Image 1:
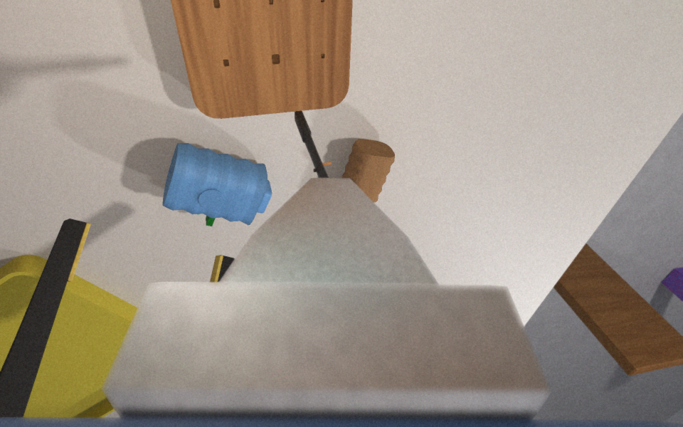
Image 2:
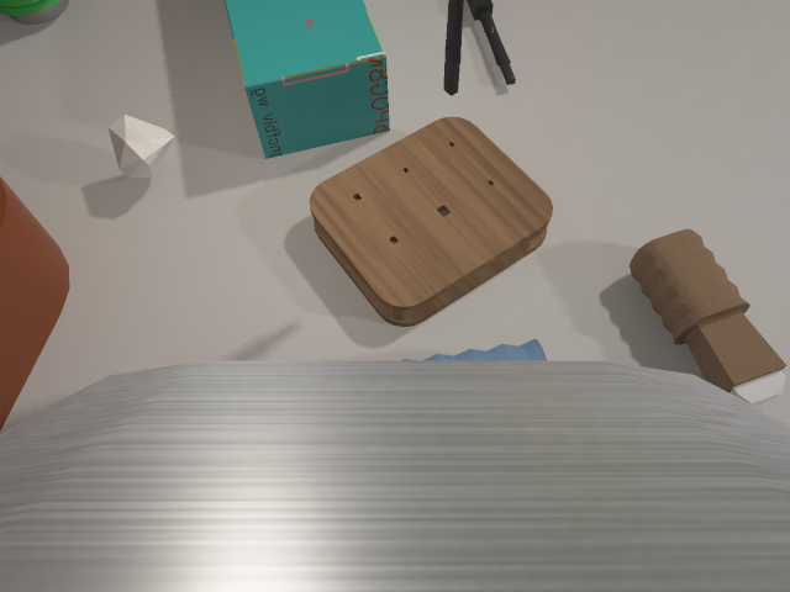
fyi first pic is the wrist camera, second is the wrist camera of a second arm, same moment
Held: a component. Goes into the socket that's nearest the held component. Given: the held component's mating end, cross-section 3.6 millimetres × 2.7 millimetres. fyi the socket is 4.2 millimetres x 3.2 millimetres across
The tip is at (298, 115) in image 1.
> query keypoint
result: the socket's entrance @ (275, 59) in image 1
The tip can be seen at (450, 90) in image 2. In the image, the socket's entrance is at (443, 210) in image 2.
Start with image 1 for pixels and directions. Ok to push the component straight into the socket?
Yes. It's lined up and straight, so slide it straight in.
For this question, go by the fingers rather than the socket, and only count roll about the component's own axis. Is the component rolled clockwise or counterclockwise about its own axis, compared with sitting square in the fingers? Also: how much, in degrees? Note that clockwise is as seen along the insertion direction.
Unclear from this view: probably between 15.0 degrees clockwise and 13.0 degrees counterclockwise. A closer look or another angle would help.
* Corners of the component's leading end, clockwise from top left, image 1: (294, 111), (302, 110), (302, 120), (294, 121)
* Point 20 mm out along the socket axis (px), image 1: (282, 77)
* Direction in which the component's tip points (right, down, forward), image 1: [-0.25, -0.63, 0.73]
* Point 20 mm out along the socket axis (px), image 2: (445, 172)
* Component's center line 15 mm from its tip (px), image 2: (453, 45)
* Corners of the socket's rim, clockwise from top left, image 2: (436, 209), (443, 204), (450, 212), (443, 216)
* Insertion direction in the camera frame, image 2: [0.03, 0.50, 0.87]
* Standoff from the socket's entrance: 54 mm
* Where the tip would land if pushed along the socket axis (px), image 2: (443, 210)
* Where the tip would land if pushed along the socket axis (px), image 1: (275, 59)
